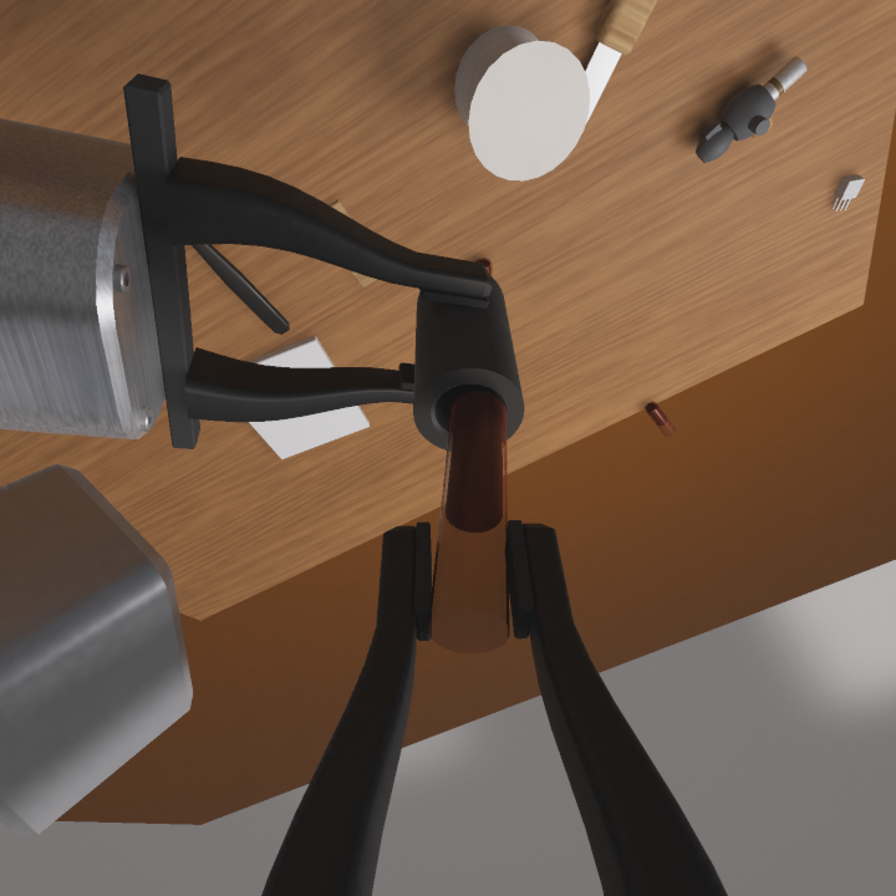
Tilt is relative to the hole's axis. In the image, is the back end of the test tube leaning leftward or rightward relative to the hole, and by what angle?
Leftward, 5°
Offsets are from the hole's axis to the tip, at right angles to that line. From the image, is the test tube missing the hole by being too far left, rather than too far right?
No
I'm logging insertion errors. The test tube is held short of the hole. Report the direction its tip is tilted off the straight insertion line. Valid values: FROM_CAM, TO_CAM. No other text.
FROM_CAM
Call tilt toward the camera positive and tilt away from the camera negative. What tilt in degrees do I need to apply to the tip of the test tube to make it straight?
+4°
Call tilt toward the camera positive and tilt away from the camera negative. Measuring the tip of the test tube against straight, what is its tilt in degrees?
-4°
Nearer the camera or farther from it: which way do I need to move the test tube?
Farther from it.
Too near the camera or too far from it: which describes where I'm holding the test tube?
Too near the camera.
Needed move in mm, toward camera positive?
-3.1 mm
